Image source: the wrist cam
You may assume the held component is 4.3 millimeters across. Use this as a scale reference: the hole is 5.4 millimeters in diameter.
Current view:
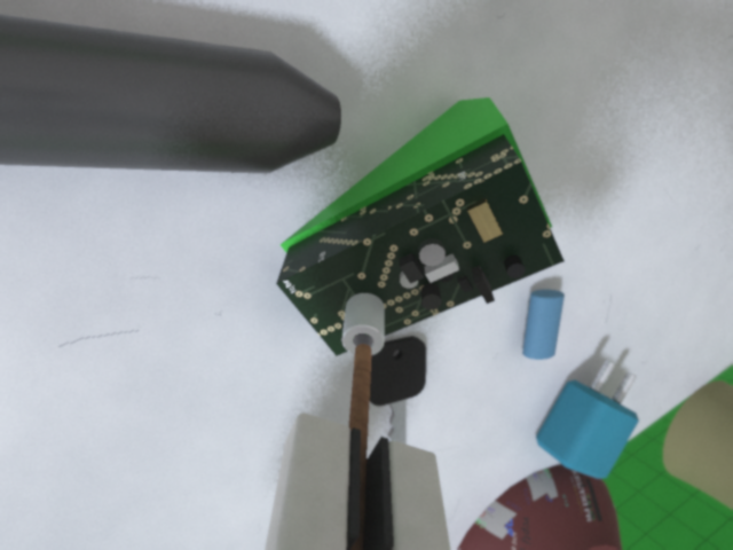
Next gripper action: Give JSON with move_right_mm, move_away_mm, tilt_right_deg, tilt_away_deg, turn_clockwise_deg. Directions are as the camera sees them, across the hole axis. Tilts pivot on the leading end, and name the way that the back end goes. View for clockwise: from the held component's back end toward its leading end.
{"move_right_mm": -0.3, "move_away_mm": -0.1, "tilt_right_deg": 0, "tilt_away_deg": 0, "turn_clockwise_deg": 0}
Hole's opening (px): (362, 342)
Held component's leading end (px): (363, 350)
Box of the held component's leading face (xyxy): [355, 343, 371, 356]
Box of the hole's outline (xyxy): [352, 334, 373, 349]
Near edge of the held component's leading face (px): (363, 343)
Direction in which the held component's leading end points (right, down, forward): [0.06, -0.56, 0.83]
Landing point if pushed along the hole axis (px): (363, 342)
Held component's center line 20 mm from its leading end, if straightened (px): (359, 411)
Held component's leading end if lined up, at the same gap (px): (362, 349)
